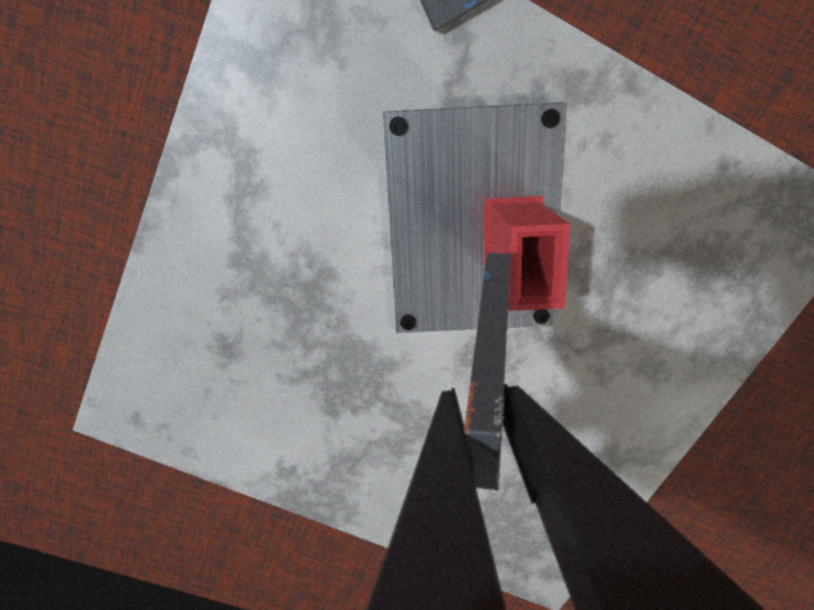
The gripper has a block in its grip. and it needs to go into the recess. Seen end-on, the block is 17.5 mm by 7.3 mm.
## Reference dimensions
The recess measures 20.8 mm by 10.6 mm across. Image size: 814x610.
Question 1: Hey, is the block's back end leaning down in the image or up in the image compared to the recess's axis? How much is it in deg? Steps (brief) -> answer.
Tip at [498, 276]
50 mm back along its center line: [488, 383]
If it were straight, that would be at [535, 342]
The difference has a component of 45.5 px down in the image
At about 3.84 px/mm, that's 45.5 / 3.84 = 11.8 mm
Its back end leans asin(11.8 / 50) = 14° that way, so its tip points up in the image
Final answer: 14° down
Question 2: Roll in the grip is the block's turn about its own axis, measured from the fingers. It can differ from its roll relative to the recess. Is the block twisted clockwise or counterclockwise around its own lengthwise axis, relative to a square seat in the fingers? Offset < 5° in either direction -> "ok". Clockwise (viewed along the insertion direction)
ok
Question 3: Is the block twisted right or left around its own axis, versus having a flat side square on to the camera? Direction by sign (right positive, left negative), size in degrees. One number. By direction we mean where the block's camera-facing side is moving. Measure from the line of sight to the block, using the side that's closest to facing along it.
-3
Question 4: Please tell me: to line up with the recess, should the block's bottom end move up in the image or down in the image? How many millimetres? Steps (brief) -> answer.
Tip at [498, 276], recess at [538, 268]
Gap along the axis ≈ 6.4 mm
Pushed straight in, it lands at [494, 271]
Its miss has a component of 2.3 px down in the image
Scale that way ≈ 2.93 px/mm
Offset = 2.3 / 2.93 = 0.8 mm
Final answer: 0.8 mm up
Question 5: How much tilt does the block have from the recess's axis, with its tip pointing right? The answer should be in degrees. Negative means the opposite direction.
11
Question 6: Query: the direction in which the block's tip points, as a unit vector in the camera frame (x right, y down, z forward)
[0.18, -0.56, 0.81]
